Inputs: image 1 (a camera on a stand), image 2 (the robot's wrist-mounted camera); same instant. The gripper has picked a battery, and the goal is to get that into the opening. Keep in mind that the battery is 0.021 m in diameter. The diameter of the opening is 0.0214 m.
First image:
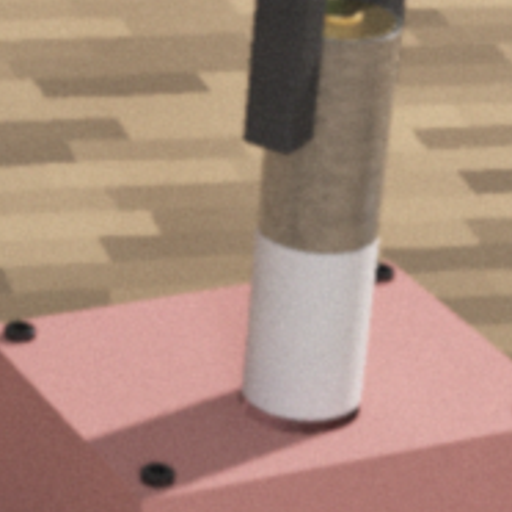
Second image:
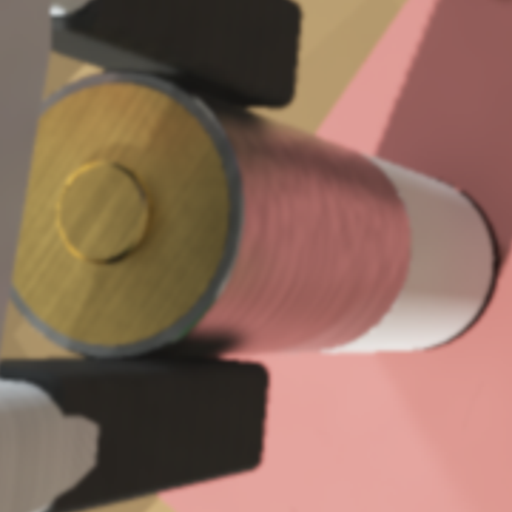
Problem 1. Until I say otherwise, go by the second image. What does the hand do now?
It's lined up and straight, so slide it straight in.
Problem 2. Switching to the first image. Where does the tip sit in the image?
(300, 392)
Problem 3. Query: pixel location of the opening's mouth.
(299, 404)
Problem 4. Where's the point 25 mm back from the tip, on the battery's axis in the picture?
(313, 263)
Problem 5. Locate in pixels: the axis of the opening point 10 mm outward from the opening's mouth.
(304, 353)
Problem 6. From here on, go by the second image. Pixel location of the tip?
(409, 262)
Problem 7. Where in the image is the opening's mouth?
(415, 263)
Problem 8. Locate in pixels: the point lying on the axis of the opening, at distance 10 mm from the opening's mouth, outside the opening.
(389, 259)
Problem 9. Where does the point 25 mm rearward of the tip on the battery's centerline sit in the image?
(335, 250)
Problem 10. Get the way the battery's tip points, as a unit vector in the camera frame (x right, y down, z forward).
[0.33, 0.05, 0.94]
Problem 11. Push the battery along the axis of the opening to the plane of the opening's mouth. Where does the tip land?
(415, 263)
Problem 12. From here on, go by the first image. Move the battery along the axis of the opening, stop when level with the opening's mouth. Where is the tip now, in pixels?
(299, 404)
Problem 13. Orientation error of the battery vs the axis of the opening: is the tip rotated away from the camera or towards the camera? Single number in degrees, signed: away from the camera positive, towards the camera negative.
0
